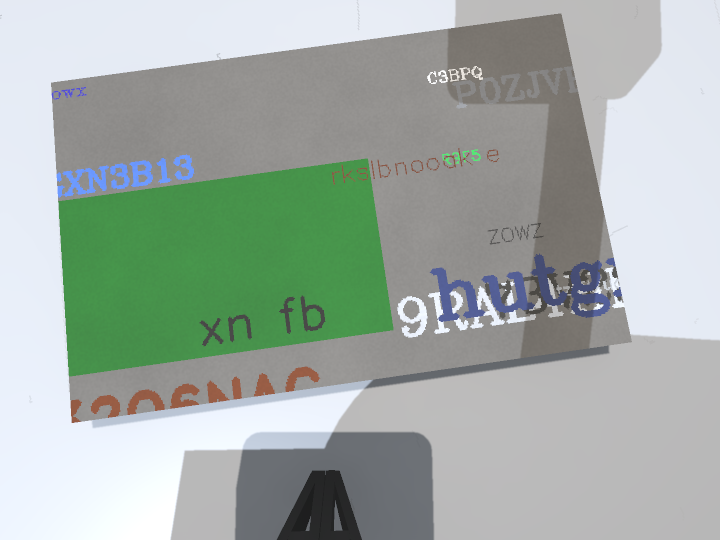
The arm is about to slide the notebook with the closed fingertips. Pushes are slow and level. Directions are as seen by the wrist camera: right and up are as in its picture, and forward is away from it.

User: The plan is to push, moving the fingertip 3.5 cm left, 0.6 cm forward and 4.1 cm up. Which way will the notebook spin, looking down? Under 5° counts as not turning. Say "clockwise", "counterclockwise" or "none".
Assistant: clockwise

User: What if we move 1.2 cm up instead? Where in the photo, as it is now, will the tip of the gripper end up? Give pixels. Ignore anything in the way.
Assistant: (326, 428)
